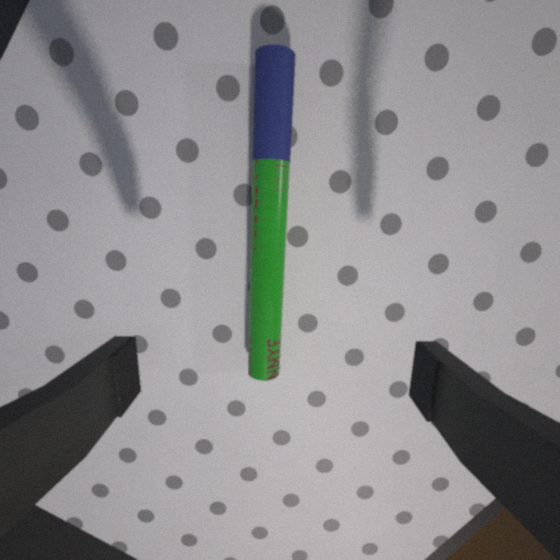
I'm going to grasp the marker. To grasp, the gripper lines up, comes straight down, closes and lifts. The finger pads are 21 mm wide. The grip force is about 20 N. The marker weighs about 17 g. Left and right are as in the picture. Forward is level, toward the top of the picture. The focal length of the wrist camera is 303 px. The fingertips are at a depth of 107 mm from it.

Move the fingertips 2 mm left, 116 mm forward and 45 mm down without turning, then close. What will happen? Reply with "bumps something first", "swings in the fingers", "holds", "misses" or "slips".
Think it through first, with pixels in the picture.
Open fingertips: [153, 49] and [388, 55]
Their height above the table: 4 mm
Way in: clear.
The fingers overlap it by 12 mm from their tips.
Width at the pads: 15 mm
Once gripped, the pads press on it head-on.
Weight: about 17 g
Center of mass: [268, 231], 67 mm horizontally from the middle of where it's gripped
The pads can hold that.
Answer: holds

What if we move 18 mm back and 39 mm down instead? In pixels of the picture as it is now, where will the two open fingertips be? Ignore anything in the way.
[178, 356] and [374, 359]

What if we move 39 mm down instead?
[175, 323] and [377, 326]

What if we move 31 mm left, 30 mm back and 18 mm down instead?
[94, 407] and [316, 410]
